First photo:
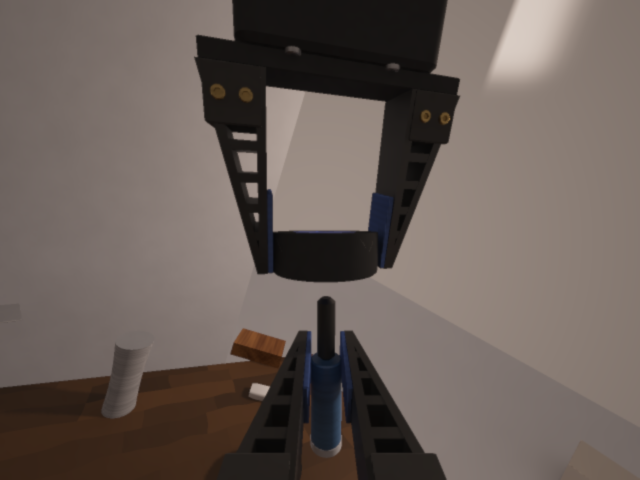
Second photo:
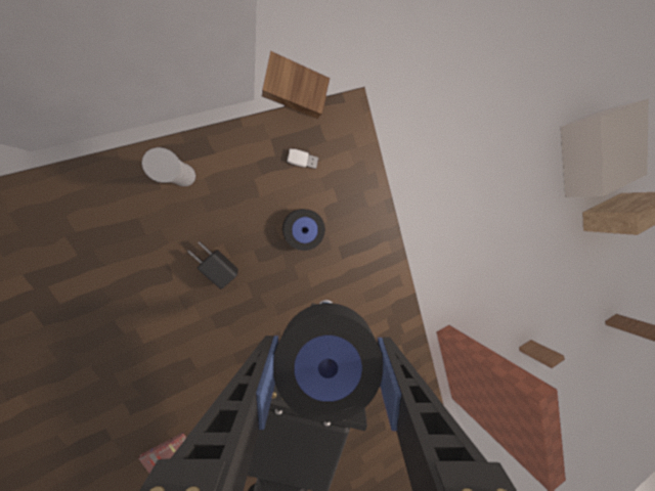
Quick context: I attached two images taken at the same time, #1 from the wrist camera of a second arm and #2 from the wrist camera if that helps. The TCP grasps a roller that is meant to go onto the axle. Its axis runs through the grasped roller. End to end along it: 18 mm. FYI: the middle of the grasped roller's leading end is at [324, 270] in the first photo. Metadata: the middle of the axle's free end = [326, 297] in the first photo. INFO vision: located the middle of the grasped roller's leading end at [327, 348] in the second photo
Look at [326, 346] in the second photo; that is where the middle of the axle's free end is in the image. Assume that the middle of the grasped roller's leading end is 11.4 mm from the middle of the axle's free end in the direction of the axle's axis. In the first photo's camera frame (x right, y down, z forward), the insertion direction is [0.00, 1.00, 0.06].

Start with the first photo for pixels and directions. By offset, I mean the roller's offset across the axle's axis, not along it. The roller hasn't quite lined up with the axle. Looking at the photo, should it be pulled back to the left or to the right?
It should be pulled back to the right.
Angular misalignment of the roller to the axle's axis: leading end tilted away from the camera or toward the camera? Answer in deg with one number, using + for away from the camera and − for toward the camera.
0
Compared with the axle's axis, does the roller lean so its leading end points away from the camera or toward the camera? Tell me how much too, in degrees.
0 degrees
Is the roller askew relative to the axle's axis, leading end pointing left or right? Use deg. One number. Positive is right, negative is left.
0
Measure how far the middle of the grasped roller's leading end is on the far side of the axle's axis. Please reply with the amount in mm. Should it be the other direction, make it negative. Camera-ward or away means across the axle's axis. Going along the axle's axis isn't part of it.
3.9
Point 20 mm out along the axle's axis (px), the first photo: [326, 252]
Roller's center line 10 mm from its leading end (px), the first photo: [324, 248]
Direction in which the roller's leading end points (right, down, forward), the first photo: [0.00, 1.00, 0.07]
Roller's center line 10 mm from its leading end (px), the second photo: [327, 359]
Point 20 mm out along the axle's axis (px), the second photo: [327, 366]
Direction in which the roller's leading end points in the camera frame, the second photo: [-0.01, -0.04, 1.00]
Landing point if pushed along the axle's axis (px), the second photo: [327, 339]
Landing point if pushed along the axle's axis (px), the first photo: [324, 294]
